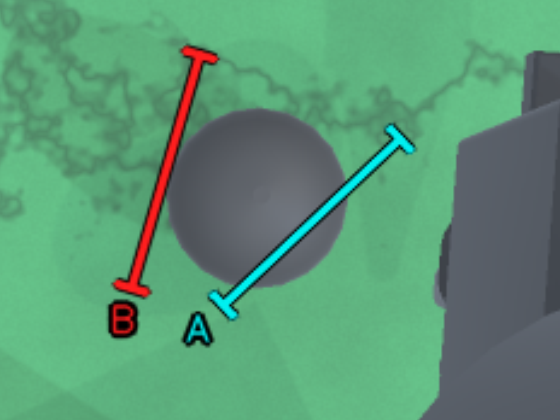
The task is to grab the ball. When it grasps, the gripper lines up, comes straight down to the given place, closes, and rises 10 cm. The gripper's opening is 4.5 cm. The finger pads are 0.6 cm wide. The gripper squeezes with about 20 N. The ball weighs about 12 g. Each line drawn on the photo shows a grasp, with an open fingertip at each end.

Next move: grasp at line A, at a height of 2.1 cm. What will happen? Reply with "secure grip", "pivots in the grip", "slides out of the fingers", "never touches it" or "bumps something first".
slides out of the fingers
